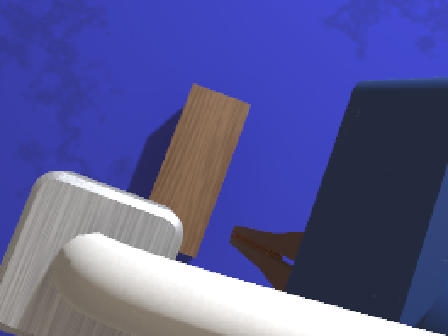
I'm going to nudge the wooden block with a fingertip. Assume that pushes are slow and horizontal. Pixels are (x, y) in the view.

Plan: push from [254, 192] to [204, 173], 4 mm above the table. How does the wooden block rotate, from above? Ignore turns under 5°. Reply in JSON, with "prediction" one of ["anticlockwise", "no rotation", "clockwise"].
{"prediction": "no rotation"}
